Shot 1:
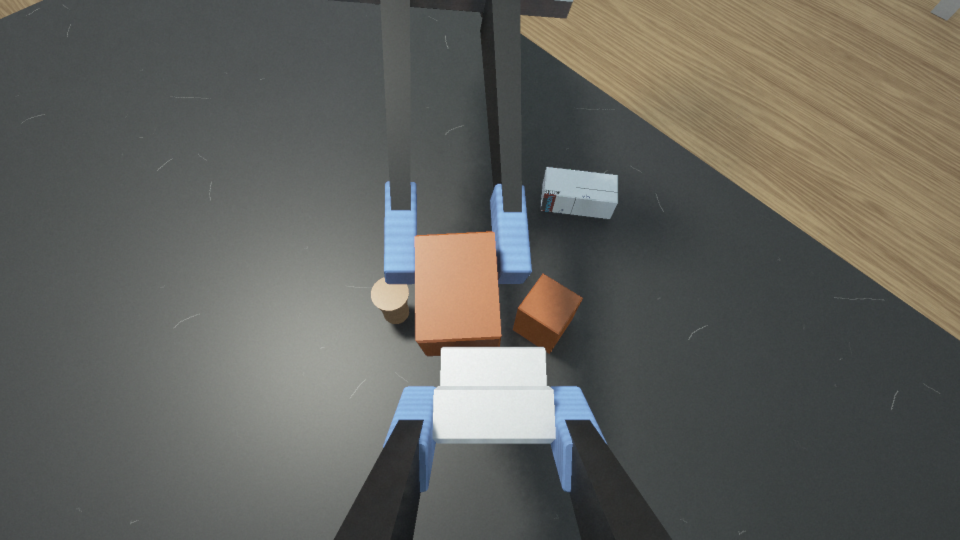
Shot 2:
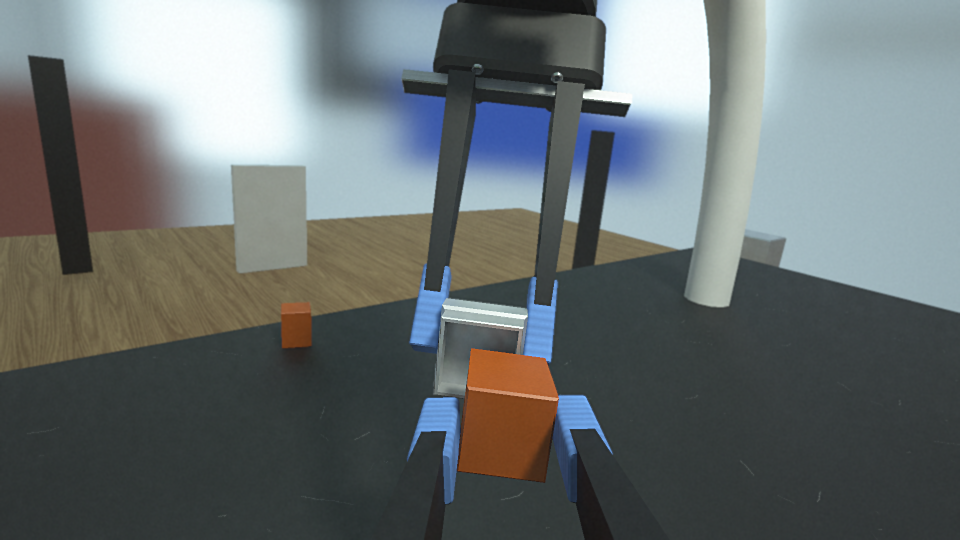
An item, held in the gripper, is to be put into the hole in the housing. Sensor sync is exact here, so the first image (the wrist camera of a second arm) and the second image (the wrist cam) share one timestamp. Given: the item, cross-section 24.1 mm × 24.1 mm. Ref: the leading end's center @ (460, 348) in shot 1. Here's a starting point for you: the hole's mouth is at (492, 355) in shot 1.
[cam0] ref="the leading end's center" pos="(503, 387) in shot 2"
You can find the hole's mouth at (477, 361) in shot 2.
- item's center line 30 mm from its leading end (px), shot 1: (457, 255)
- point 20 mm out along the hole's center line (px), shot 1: (491, 288)
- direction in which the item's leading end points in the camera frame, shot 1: [0.05, 0.94, -0.33]
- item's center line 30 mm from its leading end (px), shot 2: (506, 431)
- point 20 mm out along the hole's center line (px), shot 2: (473, 384)
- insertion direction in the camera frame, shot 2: [0.06, -0.14, 0.99]
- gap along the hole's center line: 3.0 mm
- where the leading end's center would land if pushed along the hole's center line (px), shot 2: (503, 384)
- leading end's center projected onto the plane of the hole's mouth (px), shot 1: (460, 358)
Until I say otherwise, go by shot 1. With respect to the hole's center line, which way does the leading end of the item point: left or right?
right
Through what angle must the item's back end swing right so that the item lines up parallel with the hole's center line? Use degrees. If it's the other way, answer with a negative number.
2.8
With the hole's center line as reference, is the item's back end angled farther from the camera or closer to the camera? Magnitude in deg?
farther, 0.5°
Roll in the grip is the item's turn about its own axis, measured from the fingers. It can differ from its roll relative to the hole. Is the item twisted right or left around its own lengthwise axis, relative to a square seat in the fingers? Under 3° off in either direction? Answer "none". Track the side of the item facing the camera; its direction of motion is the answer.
left
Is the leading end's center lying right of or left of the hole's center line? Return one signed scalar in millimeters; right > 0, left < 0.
-9.3
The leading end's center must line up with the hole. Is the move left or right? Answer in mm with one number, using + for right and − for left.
9.3
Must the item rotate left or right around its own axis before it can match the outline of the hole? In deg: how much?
right, 0.7°
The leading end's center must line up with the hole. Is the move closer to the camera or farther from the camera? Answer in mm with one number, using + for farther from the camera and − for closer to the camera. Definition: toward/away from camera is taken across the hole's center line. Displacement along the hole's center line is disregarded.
-6.5
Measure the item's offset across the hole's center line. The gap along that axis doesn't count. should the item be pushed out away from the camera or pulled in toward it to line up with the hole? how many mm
pulled in toward the camera, 6.5 mm
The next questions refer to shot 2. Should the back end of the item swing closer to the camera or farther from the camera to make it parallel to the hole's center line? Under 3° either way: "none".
none
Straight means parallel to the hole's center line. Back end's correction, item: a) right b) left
b
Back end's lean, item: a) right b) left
a
